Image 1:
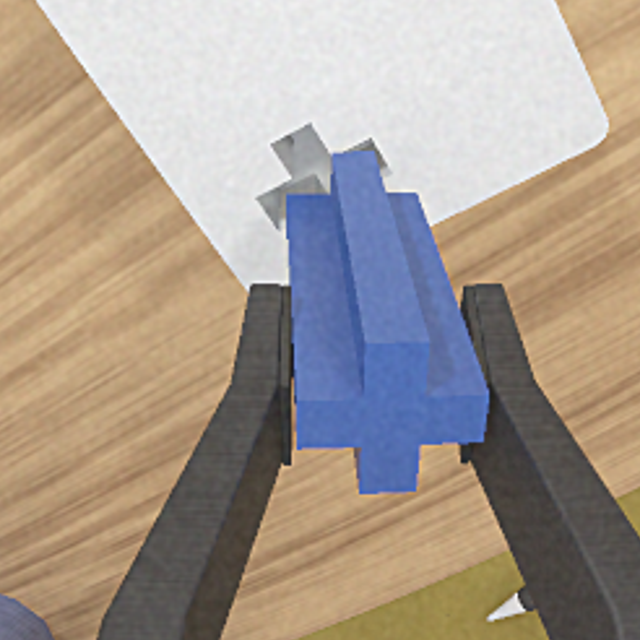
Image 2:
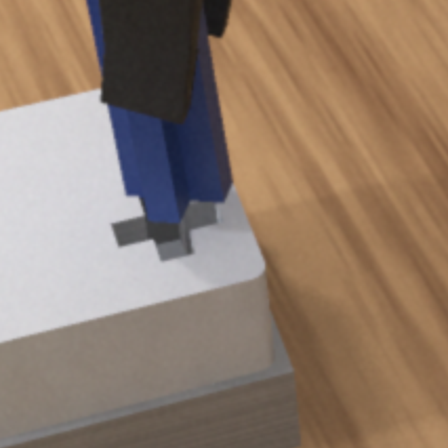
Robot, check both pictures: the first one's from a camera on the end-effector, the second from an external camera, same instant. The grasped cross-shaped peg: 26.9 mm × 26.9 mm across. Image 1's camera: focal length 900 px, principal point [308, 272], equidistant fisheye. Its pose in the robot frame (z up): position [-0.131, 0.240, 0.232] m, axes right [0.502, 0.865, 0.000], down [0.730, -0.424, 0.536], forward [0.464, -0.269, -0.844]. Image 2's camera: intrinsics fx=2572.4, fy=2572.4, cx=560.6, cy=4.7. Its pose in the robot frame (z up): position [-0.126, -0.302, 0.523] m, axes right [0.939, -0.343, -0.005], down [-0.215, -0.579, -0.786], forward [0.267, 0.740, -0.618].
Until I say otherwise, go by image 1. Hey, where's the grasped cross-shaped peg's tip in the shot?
[351, 212]
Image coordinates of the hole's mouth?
[323, 186]
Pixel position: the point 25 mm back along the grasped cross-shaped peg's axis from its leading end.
[363, 270]
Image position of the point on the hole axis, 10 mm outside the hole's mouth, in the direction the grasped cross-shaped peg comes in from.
[324, 208]
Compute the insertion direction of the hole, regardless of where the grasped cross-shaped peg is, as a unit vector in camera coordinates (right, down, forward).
[0.00, -0.54, 0.84]
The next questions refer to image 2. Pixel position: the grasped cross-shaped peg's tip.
[179, 189]
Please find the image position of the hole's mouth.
[167, 222]
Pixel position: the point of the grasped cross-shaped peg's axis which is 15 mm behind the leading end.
[171, 144]
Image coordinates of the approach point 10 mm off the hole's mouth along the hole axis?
[163, 194]
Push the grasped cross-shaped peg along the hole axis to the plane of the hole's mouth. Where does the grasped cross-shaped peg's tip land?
[182, 209]
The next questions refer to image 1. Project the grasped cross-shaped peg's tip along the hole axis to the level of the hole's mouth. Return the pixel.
[350, 196]
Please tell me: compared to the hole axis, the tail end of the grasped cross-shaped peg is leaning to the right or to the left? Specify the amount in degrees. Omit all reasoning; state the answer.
Right, 3°
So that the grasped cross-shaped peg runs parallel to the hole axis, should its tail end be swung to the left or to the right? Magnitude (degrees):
Left, 3°
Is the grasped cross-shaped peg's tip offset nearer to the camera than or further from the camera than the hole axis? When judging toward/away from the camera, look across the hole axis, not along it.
Further
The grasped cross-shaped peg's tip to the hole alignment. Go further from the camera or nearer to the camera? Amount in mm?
Nearer, 2.8 mm
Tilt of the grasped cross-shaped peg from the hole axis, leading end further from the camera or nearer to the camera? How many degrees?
Further, 4°
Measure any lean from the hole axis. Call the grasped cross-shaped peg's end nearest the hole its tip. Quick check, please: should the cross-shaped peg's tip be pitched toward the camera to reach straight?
Yes
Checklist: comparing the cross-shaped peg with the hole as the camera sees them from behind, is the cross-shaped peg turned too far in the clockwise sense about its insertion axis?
Yes
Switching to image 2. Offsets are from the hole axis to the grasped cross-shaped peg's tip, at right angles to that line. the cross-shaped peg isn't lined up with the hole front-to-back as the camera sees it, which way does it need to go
forward, toward the camera
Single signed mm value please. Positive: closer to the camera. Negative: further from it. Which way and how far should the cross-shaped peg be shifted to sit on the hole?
4.3
